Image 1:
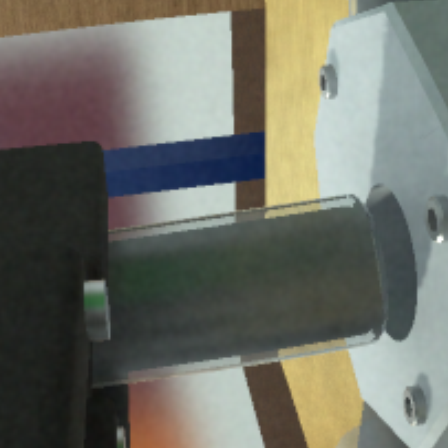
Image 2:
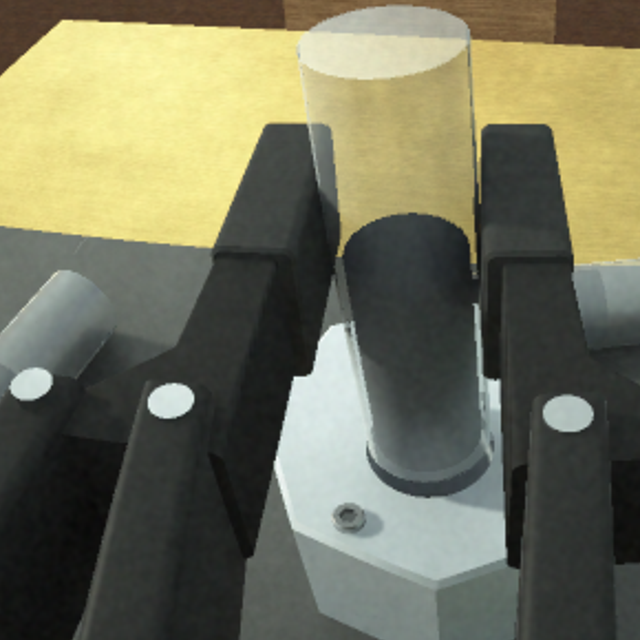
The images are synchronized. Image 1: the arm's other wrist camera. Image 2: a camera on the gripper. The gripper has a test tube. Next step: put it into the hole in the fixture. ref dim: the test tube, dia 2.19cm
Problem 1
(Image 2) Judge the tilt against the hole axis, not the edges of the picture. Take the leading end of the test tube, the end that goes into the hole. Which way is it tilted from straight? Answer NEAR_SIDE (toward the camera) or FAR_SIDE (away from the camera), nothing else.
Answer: NEAR_SIDE

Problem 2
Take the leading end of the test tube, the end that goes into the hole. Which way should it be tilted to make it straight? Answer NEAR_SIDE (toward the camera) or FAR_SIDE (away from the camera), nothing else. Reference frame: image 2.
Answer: FAR_SIDE

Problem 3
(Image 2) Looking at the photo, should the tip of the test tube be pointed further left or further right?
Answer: It should be pointed further left.

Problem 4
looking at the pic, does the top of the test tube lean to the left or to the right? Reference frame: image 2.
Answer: left
